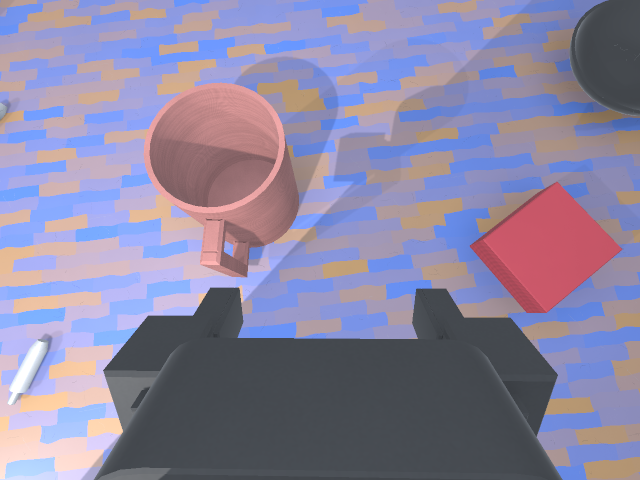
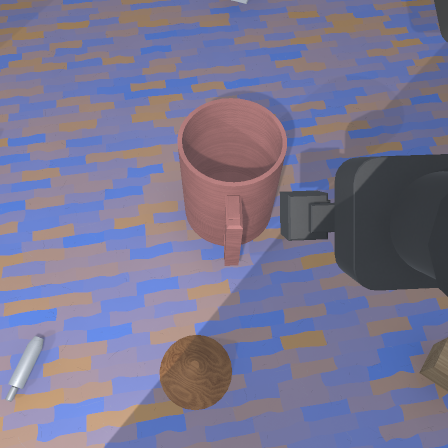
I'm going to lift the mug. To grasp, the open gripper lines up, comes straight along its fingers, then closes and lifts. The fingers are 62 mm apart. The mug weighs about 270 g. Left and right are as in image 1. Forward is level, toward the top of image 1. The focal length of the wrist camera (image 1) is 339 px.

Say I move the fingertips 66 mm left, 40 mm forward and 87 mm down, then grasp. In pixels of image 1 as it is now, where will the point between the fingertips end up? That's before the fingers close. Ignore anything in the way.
(223, 244)

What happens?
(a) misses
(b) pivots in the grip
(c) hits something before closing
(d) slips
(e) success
e
